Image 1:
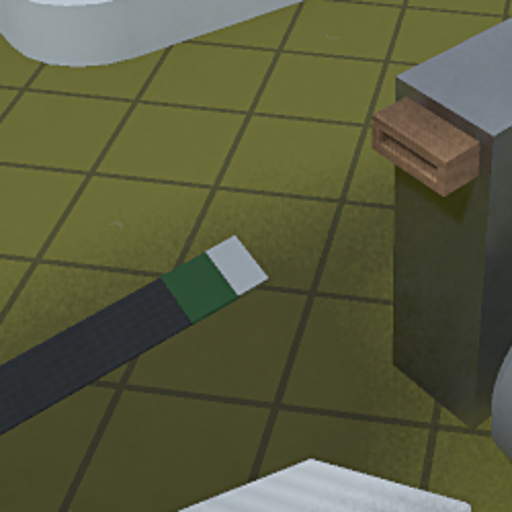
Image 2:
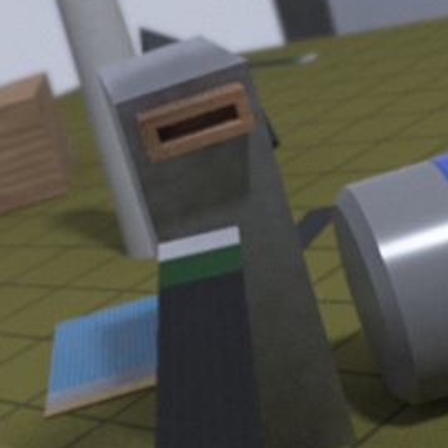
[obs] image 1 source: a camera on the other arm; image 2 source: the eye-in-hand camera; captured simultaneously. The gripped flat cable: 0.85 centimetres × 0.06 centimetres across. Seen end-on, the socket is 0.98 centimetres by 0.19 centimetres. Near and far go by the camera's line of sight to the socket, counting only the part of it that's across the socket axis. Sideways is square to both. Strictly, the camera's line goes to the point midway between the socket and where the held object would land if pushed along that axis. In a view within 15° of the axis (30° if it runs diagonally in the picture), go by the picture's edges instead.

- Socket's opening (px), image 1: (407, 155)
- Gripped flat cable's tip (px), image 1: (251, 257)
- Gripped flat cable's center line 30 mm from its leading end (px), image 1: (10, 394)
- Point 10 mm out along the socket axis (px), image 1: (345, 190)
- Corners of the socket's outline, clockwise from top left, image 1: (380, 131), (435, 167), (434, 179), (380, 143)
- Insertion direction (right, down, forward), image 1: [0.71, -0.37, 0.60]
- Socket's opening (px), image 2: (198, 125)
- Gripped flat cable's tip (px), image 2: (198, 237)
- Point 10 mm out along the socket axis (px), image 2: (210, 138)
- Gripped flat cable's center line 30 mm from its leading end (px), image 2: (205, 394)
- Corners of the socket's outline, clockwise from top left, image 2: (156, 130), (235, 104), (239, 120), (161, 145)
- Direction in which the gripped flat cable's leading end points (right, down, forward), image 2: [0.07, -0.43, 0.90]
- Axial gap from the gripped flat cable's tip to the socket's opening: 20 mm
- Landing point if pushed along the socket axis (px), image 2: (176, 197)
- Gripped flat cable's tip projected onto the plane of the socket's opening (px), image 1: (379, 184)
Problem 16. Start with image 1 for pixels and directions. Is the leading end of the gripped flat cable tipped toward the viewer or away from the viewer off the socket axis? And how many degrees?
Toward, 13°
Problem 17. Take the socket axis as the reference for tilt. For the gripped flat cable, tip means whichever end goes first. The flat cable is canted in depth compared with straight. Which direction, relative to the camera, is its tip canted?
Toward the camera
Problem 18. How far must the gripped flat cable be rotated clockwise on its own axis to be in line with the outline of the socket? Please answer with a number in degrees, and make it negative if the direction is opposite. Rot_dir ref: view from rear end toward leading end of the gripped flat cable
-2
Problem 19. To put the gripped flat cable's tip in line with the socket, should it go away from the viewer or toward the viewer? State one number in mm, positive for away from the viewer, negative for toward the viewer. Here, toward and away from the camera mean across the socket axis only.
-9
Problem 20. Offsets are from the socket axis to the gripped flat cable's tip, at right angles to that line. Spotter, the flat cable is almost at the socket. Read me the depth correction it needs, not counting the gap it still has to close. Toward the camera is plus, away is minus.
+9 mm
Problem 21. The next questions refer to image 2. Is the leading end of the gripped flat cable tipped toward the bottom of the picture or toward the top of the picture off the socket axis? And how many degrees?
Up, 12°
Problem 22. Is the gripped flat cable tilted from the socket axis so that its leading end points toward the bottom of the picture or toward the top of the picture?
Up
